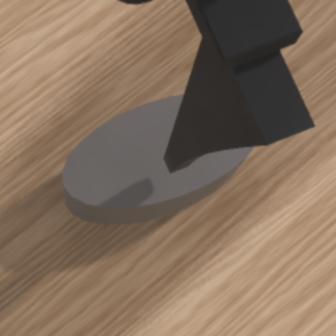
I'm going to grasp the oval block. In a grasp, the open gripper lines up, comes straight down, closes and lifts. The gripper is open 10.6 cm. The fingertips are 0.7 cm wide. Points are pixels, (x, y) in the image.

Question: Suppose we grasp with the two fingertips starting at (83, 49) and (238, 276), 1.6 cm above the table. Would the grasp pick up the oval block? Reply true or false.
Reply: true
